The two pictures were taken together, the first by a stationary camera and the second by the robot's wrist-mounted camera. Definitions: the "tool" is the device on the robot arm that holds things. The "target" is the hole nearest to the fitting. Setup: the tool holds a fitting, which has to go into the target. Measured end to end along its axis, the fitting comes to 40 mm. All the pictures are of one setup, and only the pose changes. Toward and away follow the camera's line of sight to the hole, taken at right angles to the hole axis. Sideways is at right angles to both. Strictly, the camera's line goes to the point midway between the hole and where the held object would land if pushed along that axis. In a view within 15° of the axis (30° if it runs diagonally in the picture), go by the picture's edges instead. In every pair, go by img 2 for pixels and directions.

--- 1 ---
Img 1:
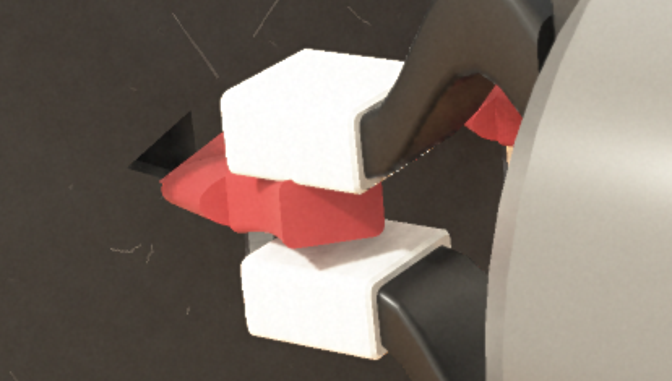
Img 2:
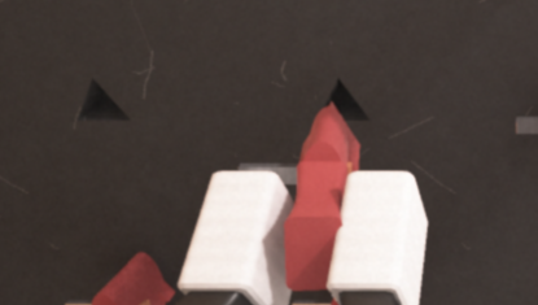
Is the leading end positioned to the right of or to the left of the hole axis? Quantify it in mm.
0.6 mm right
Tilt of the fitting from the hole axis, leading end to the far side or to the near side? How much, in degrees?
7 degrees to the far side
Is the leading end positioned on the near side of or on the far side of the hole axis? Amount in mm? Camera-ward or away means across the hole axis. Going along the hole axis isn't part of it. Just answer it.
1.5 mm to the near side
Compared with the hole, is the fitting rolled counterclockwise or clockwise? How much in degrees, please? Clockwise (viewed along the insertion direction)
7 degrees clockwise
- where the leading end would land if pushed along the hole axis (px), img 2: (348, 102)

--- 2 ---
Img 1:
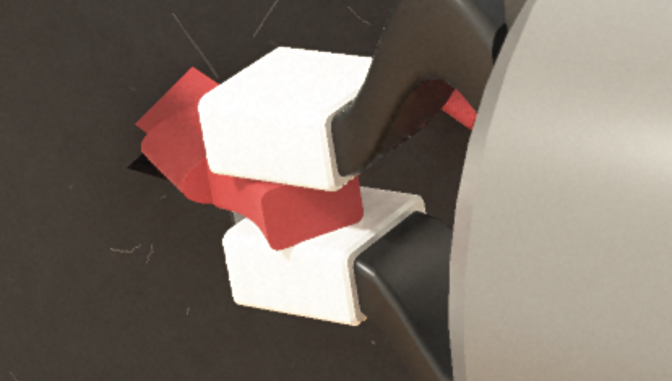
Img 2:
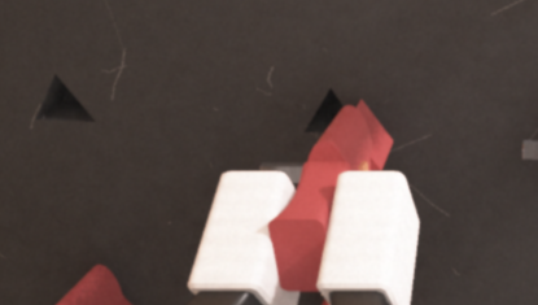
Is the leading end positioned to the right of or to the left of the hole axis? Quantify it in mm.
6.1 mm right
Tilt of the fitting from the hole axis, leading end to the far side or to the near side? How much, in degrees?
1 degree to the near side
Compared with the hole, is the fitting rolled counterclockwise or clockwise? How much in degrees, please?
4 degrees counterclockwise
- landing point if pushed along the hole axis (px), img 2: (365, 125)

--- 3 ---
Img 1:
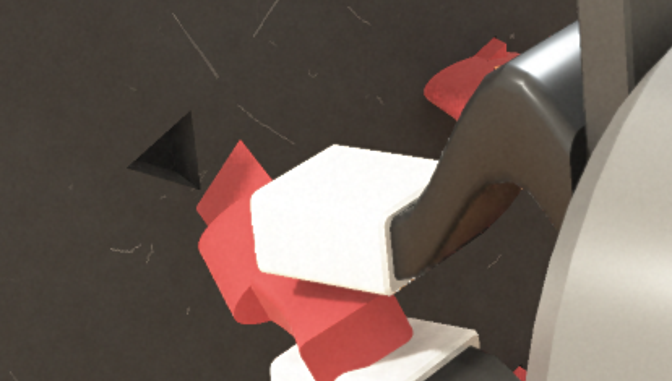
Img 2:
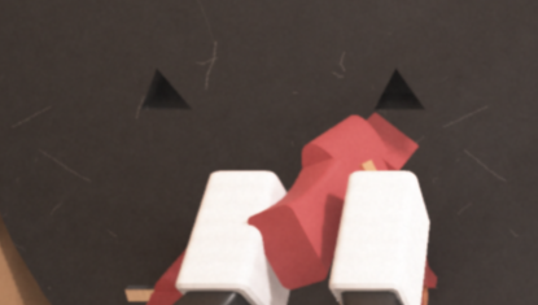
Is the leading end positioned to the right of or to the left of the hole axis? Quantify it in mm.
1.9 mm right
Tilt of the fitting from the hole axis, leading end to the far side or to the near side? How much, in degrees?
1 degree to the far side
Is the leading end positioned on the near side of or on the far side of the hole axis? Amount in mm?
0.9 mm to the far side
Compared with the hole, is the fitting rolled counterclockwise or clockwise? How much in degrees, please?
23 degrees counterclockwise
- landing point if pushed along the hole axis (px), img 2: (405, 102)
